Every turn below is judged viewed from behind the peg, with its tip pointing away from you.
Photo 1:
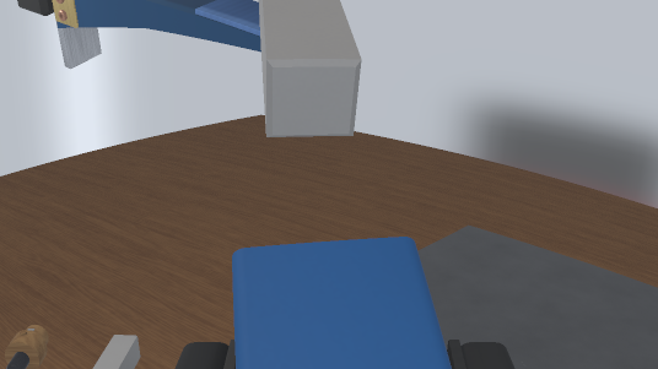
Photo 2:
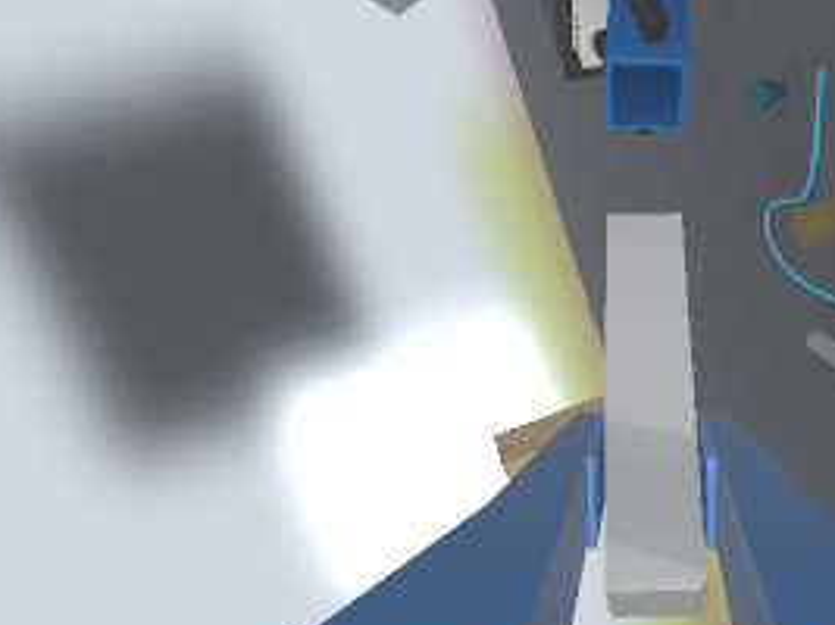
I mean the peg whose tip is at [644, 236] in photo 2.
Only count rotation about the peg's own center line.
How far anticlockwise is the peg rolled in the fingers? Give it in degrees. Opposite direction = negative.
0.0
